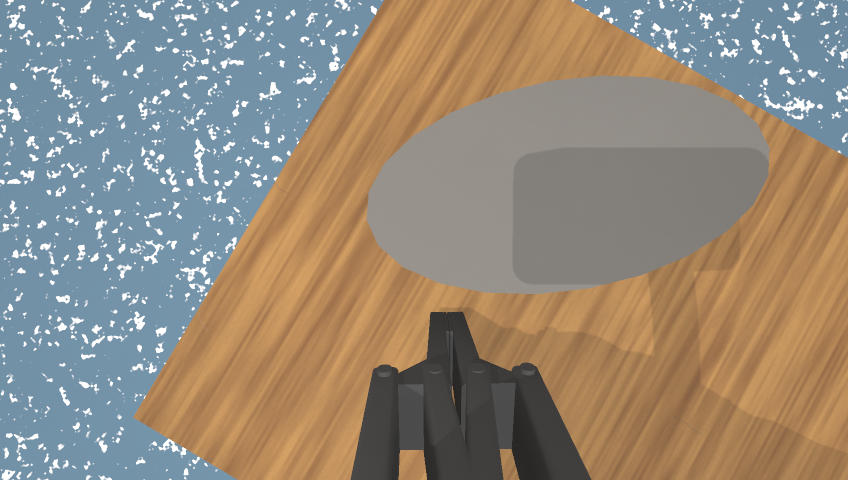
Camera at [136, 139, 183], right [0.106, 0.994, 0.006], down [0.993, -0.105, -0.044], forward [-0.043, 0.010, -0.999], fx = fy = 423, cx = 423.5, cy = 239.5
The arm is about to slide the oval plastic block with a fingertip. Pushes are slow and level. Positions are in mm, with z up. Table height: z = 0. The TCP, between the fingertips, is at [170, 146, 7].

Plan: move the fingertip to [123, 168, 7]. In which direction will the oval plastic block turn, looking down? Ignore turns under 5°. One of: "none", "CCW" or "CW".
CW

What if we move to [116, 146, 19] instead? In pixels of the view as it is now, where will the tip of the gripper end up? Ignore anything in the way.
[433, 203]

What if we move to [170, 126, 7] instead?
[397, 343]

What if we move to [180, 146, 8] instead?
[449, 363]
